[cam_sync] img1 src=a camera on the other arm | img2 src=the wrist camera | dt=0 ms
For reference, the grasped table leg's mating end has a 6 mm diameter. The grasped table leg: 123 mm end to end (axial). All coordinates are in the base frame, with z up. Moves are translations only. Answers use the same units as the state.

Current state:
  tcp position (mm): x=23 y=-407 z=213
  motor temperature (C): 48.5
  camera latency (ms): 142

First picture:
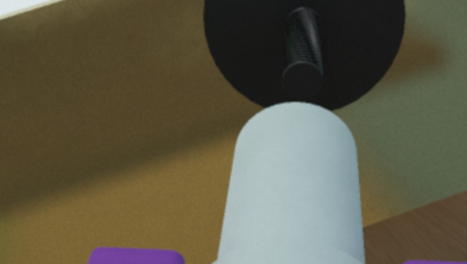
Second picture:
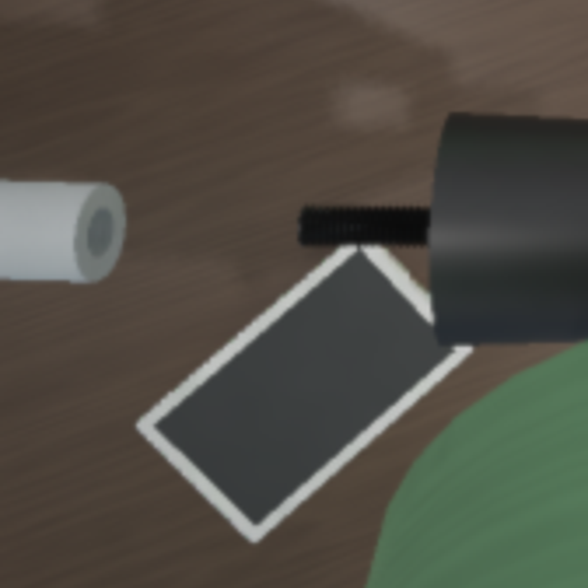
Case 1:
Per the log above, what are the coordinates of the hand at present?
x=23 y=-407 z=213
